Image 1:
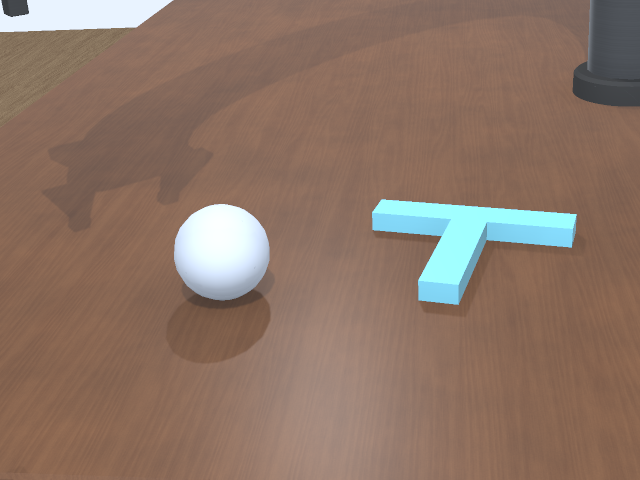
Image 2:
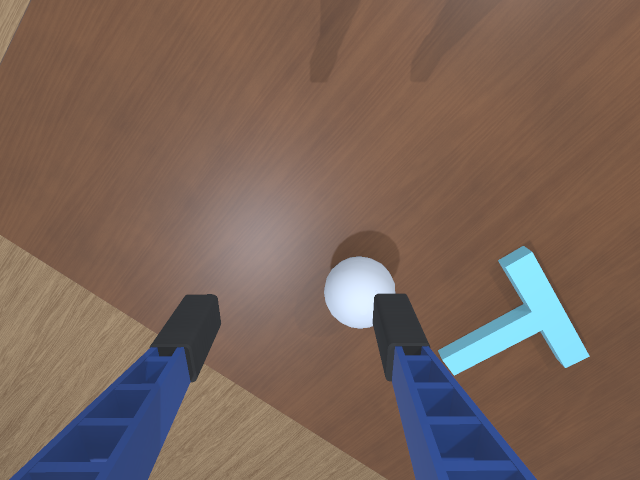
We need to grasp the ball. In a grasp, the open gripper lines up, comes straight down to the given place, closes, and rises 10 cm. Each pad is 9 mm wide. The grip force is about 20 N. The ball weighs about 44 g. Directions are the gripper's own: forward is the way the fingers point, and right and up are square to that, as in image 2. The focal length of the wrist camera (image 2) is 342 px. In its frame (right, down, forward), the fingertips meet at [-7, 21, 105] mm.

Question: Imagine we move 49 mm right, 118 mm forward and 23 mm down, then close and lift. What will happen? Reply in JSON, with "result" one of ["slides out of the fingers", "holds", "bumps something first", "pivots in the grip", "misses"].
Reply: {"result": "misses"}

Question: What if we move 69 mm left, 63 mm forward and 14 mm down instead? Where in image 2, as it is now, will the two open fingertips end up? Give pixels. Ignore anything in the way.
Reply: [118, 262] and [213, 262]

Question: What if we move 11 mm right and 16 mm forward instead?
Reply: [264, 283] and [398, 283]

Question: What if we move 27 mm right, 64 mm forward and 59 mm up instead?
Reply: [311, 102] and [424, 101]

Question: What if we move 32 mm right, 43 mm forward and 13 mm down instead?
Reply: [322, 280] and [430, 279]

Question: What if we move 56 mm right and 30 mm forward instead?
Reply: [384, 266] and [506, 265]

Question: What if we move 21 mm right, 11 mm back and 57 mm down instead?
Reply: [292, 471] and [431, 470]

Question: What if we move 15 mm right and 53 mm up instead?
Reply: [256, 128] and [445, 127]
